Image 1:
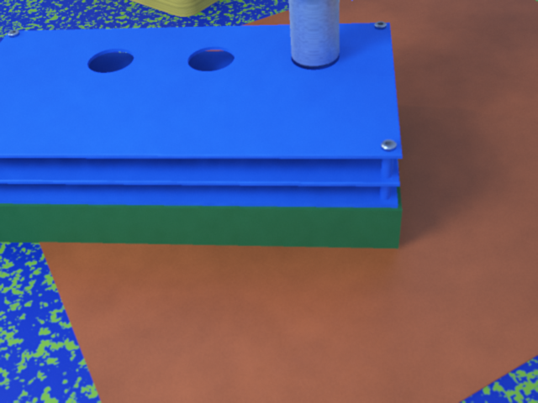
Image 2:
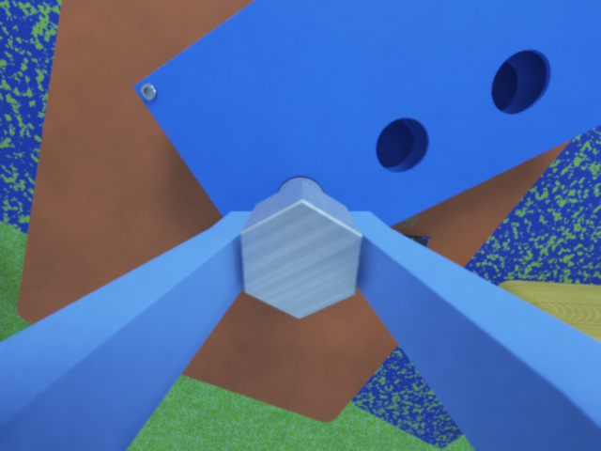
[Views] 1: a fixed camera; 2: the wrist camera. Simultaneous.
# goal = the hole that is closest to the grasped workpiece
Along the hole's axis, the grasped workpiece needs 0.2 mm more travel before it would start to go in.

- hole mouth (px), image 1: [315, 57]
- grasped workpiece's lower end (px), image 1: [315, 56]
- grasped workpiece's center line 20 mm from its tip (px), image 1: [314, 21]
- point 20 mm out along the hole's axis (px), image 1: [314, 22]
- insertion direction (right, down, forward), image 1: [0.07, 0.73, 0.68]
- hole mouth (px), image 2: [300, 200]
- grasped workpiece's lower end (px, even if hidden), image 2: [300, 200]
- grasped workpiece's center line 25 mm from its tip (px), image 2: [300, 216]
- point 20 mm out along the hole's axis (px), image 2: [300, 212]
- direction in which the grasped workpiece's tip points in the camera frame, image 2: [0.00, -0.36, 0.93]
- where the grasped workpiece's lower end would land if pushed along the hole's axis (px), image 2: [300, 200]
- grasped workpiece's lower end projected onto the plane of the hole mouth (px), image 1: [315, 57]
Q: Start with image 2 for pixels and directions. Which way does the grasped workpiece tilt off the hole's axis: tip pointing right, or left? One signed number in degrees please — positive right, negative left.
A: 0
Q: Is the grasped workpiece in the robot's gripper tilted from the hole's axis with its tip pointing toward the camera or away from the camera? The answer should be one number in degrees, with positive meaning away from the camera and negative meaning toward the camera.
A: 0
